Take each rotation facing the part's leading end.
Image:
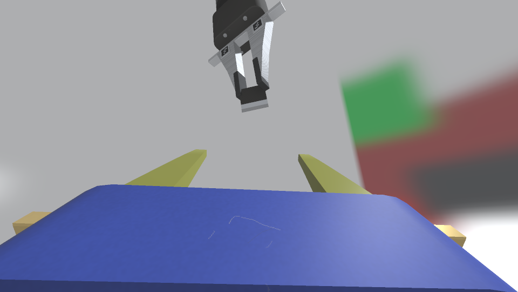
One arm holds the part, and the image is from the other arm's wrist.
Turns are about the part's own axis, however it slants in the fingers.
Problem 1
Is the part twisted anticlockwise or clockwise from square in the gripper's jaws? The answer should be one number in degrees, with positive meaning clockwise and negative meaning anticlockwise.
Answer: 26
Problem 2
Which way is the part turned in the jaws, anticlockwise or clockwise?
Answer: Clockwise
